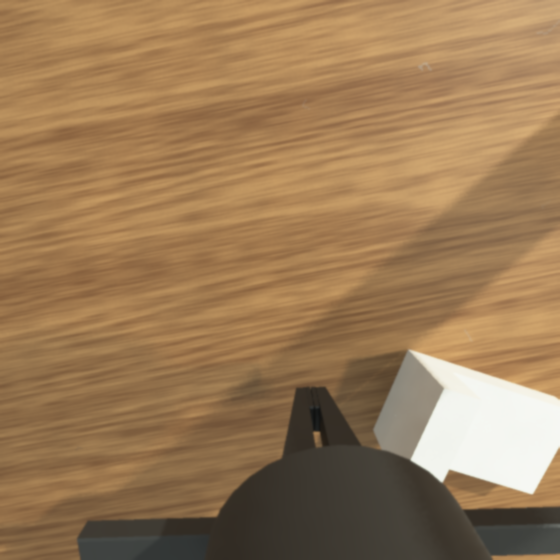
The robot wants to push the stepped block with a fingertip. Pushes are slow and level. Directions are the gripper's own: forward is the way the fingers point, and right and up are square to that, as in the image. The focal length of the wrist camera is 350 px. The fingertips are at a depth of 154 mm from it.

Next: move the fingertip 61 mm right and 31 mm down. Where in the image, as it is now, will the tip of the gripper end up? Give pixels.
[444, 454]

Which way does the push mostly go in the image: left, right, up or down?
right

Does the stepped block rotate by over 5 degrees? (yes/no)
yes

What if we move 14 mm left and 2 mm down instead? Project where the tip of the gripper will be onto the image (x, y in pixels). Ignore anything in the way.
[278, 402]

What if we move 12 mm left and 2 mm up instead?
[282, 394]

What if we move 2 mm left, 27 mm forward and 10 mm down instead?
[303, 388]

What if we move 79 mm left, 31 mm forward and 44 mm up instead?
[147, 290]

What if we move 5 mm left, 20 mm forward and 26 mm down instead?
[297, 423]

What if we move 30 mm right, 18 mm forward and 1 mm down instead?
[369, 378]
